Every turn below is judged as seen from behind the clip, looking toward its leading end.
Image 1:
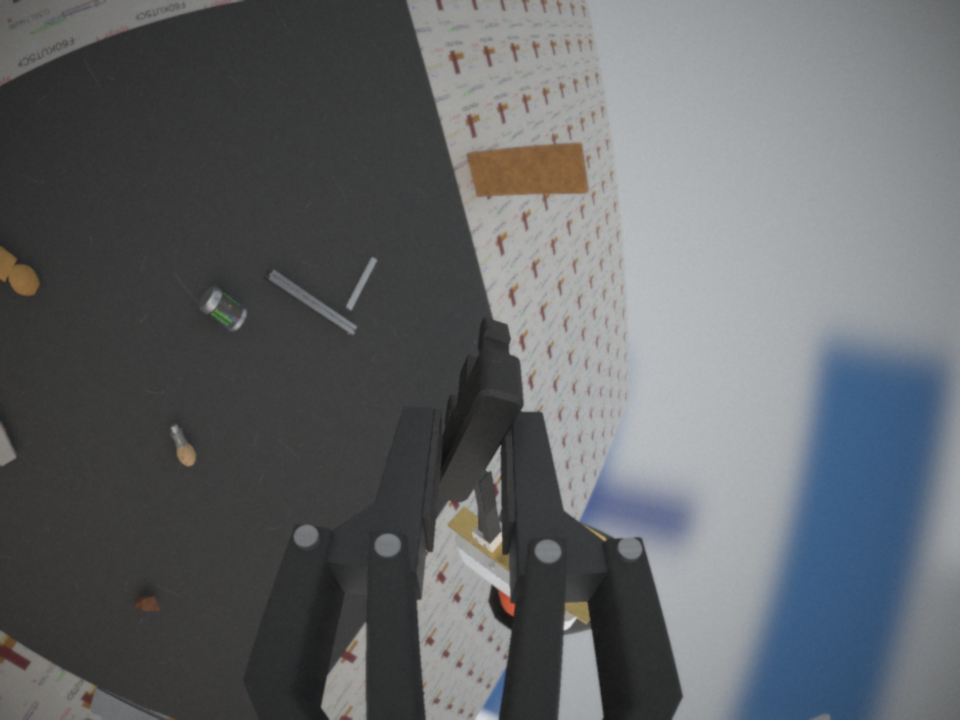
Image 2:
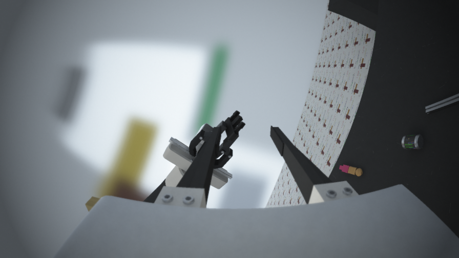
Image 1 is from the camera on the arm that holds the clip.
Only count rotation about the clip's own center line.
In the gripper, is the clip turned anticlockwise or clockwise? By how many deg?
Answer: Clockwise, 18 degrees

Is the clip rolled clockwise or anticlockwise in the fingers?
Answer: Clockwise
